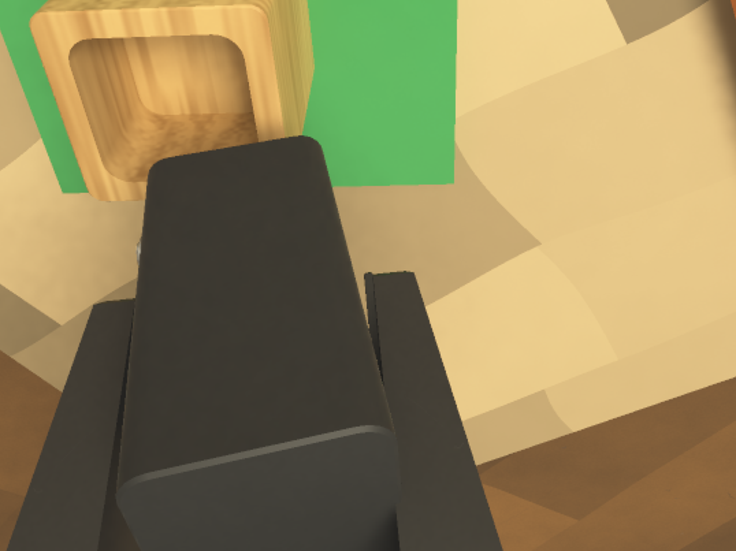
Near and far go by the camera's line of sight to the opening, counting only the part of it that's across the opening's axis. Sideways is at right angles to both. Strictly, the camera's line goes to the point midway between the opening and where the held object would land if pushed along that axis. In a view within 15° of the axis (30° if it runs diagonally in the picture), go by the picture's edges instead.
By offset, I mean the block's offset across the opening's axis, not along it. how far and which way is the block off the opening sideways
18.1 mm right
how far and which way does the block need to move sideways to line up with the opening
18.1 mm left
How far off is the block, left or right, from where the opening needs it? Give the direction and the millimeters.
18.1 mm right
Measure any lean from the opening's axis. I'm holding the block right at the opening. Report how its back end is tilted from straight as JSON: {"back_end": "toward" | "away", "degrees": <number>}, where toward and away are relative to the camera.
{"back_end": "toward", "degrees": 6.2}
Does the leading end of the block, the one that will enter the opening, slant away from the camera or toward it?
away
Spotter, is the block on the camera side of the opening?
No
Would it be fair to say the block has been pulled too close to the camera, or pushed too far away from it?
pushed
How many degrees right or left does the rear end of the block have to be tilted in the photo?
11.2° left.
